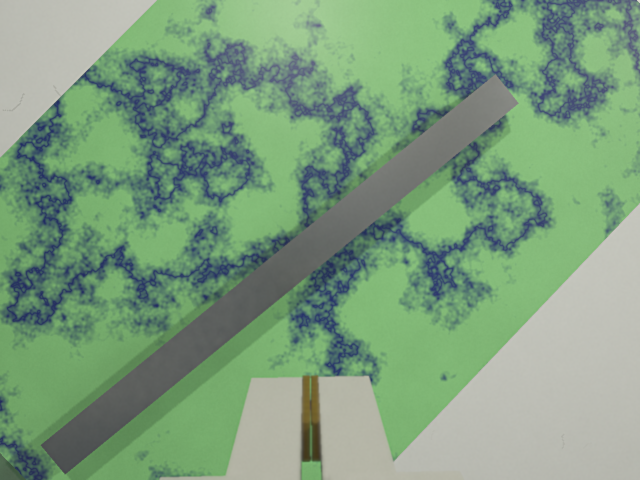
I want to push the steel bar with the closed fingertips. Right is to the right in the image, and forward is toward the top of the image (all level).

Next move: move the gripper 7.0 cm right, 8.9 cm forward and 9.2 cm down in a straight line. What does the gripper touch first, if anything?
The steel bar
